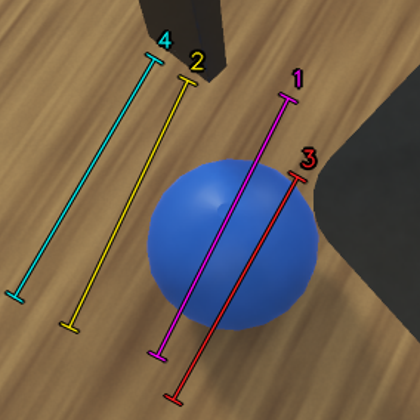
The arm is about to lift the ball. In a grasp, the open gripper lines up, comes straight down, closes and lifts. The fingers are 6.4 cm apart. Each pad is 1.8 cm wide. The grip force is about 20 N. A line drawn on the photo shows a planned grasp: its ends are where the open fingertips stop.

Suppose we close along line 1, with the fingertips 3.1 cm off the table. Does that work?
No.
